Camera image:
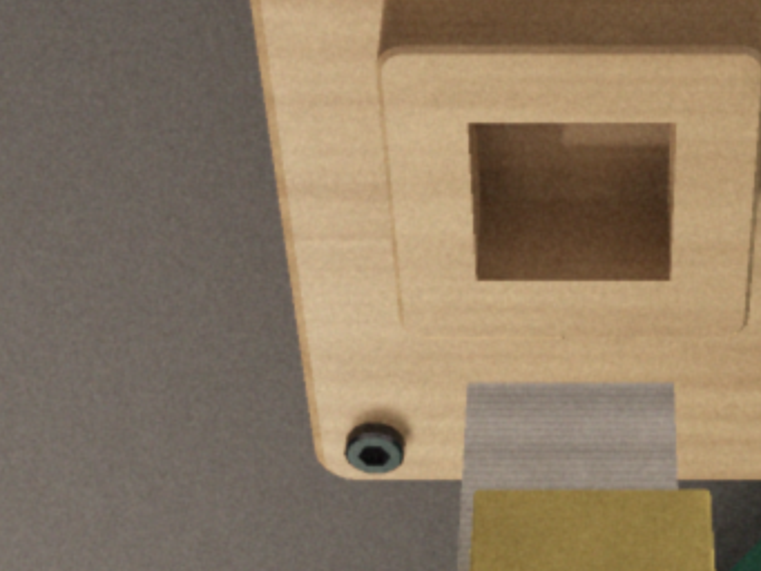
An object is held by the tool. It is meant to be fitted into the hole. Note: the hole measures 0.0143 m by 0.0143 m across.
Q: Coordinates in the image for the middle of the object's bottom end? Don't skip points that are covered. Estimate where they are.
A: (571, 453)
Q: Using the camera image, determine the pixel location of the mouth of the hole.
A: (572, 204)
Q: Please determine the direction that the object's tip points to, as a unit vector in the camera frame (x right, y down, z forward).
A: [0.00, -0.76, 0.65]
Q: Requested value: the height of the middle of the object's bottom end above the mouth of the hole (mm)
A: 25.2
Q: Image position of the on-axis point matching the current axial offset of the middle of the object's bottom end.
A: (571, 462)
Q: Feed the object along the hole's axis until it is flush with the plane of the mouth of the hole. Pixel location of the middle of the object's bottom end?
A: (573, 195)
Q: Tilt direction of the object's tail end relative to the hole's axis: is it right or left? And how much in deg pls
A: 0 degrees
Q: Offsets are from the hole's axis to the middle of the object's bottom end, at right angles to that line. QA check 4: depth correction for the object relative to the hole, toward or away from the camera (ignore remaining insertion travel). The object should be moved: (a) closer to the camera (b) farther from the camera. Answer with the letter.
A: b
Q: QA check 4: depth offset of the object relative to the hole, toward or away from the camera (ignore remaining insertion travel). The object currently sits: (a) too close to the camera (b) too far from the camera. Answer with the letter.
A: a
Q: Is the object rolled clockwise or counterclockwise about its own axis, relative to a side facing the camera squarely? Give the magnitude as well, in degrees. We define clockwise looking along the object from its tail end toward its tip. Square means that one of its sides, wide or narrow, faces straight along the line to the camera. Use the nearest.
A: 1 degree counterclockwise
